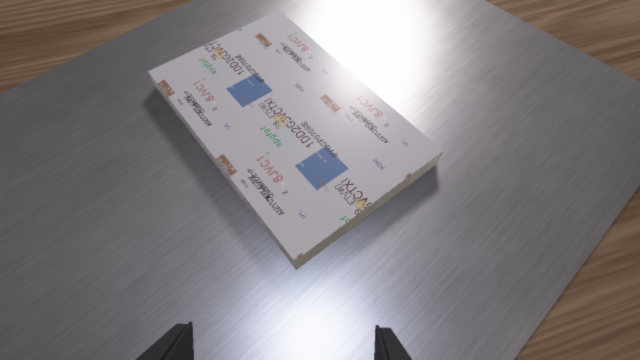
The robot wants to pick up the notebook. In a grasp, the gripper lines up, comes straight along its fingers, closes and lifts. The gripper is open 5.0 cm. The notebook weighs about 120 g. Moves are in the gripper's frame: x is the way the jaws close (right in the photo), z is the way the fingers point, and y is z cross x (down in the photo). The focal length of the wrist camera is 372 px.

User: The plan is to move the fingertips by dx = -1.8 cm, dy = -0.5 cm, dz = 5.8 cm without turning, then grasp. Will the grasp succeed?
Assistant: No
